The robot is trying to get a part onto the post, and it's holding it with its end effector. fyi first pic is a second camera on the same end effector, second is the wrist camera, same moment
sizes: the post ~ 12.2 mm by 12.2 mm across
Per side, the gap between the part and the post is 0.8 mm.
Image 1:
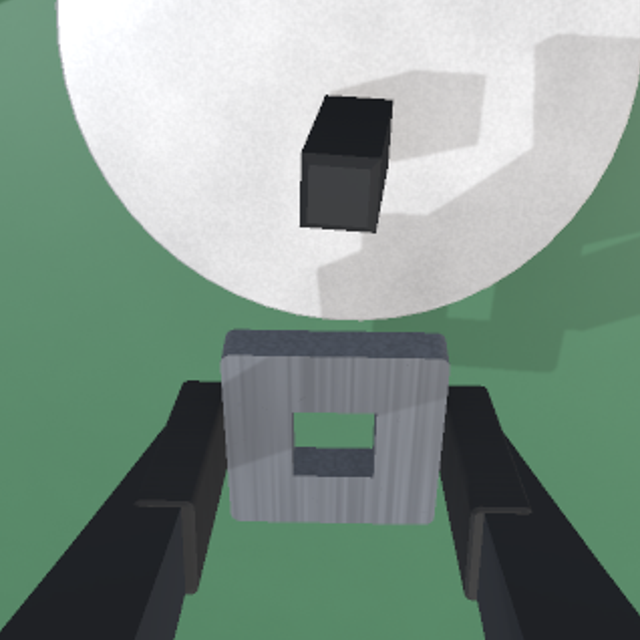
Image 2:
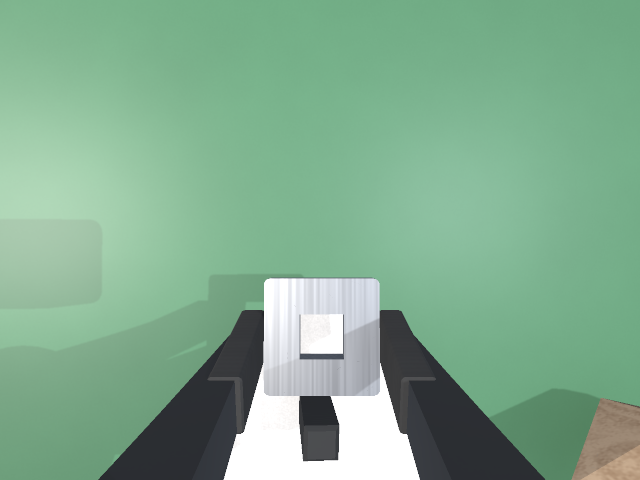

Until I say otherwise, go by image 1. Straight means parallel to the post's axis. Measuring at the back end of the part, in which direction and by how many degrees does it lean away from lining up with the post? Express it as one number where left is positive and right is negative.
-6°
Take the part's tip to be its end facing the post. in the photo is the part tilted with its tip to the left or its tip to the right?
left
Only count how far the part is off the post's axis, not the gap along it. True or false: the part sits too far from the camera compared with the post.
True
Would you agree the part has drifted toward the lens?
No
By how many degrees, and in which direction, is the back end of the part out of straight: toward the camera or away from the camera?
2°, away from the camera
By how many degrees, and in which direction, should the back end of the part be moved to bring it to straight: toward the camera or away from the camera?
2°, toward the camera
